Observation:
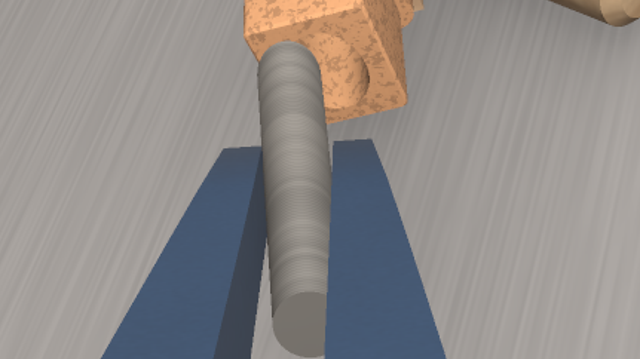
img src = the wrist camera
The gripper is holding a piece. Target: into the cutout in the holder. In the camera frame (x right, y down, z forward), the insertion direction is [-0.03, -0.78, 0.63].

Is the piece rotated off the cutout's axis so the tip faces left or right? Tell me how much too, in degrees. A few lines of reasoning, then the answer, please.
Tip at [289, 77]
30 mm back along its center line: [304, 260]
If it were straight, that would be at [292, 267]
The difference has a component of 12.6 px right
At about 8.33 px/mm, that's 12.6 / 8.33 = 1.5 mm
Its rear end leans asin(1.5 / 30) = 3° that way, so its tip points left
Answer: 3 degrees left
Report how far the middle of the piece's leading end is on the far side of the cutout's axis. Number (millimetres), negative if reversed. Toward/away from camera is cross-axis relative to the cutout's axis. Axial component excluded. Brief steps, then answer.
Tip at [289, 77], cutout at [328, 72]
Gap along the axis ≈ 1.5 mm
Pushed straight in, it lands at [289, 69]
Its miss has a component of 3.7 px to the near side
Scale that way ≈ 4.81 px/mm
Offset = 3.7 / 4.81 = 0.8 mm
Answer: -0.8
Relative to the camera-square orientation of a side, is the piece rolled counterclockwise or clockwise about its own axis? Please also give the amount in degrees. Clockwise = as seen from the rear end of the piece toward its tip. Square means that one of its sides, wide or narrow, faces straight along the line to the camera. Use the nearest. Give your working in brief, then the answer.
Across its tip, its midline runs from [257, 80] to [320, 74]
Square to the camera, that would run from [257, 80] to [320, 75]
So it's rolled about 2° counterclockwise
Answer: 2 degrees counterclockwise
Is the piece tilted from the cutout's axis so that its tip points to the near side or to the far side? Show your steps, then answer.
If it were straight, the piece would be seen about 50° from end-on
It's seen about 47° from end-on
Its rear end leans 50 - 47 = 3° to the near side, so its tip points to the far side
Answer: Far side
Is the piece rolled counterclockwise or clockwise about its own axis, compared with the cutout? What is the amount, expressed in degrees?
15 degrees clockwise
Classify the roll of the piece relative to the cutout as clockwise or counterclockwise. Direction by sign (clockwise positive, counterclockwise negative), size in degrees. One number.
15
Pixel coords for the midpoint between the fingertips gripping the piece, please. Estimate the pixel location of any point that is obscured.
[301, 178]
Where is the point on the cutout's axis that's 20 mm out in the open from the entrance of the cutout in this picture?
[333, 191]
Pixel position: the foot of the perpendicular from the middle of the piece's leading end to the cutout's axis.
[328, 80]
